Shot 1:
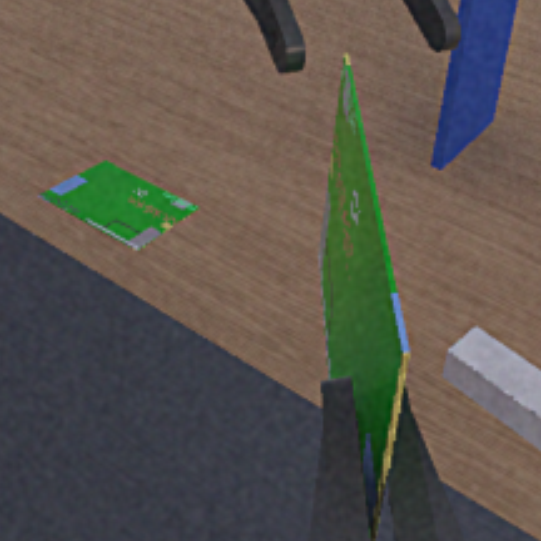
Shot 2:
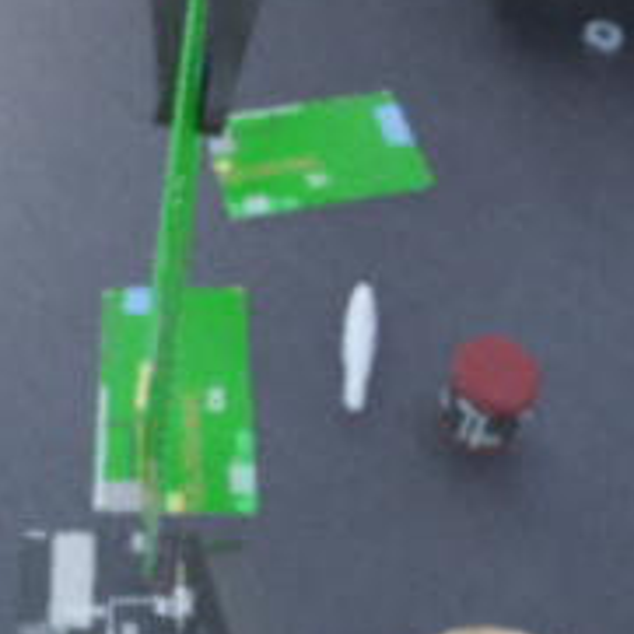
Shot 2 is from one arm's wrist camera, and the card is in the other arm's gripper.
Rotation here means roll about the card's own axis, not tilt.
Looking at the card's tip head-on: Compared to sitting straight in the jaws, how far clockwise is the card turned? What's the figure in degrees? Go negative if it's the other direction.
-13

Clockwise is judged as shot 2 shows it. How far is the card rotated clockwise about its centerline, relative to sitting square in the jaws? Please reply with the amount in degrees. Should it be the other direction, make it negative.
-13

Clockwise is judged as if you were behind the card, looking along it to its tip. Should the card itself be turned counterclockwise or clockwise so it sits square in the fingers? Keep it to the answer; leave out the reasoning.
Counterclockwise
